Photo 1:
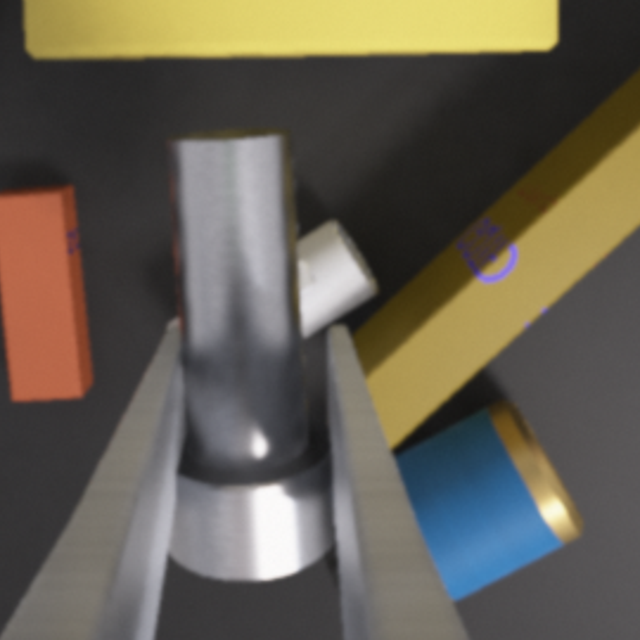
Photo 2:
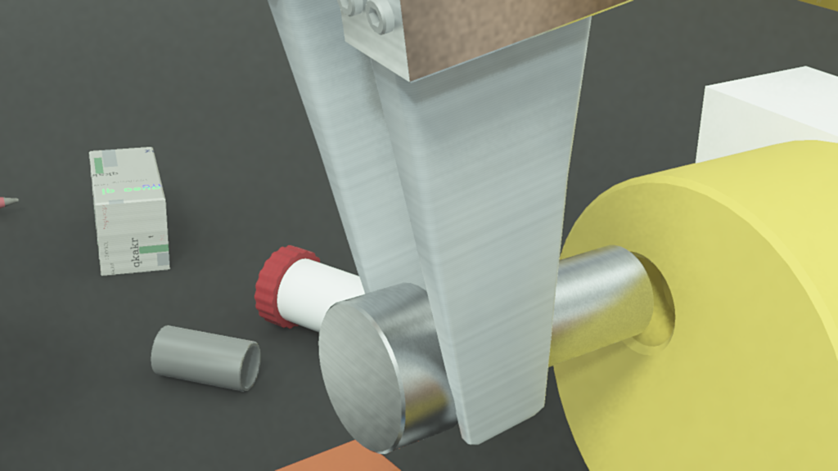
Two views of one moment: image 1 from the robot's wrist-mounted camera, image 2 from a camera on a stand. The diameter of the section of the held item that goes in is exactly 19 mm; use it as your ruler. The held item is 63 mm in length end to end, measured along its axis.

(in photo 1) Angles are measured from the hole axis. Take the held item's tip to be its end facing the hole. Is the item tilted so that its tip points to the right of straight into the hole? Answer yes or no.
no

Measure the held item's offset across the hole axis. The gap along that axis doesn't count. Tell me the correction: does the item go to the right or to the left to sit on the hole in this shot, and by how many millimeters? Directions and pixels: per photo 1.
To the left, 5 millimeters

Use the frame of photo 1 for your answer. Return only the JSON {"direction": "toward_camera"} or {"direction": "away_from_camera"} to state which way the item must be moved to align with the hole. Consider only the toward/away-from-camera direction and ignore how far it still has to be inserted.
{"direction": "away_from_camera"}
